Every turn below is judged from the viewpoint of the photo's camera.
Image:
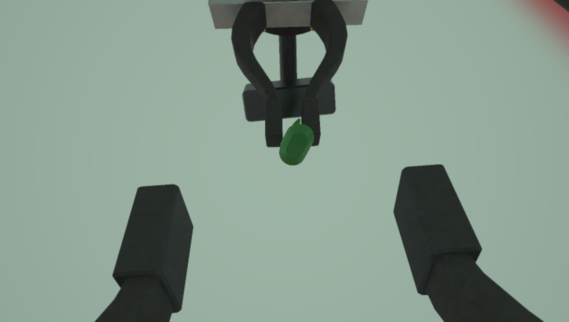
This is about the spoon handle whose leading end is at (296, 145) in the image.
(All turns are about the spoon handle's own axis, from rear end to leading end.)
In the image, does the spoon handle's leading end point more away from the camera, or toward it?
toward
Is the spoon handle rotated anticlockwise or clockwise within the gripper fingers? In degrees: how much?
clockwise, 29.7°
